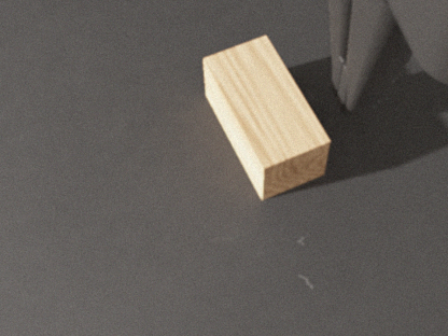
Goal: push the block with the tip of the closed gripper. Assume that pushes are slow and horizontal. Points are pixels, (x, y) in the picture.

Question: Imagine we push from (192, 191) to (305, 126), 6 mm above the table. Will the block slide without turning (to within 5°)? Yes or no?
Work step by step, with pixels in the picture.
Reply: In the picture, it goes mostly right.
The center of mass is at (264, 117). Projected to the push's height, it's at (263, 125).
The push's line passes below the center of mass.
Pushing right, below the center of mass, turns it counterclockwise.
Answer: No
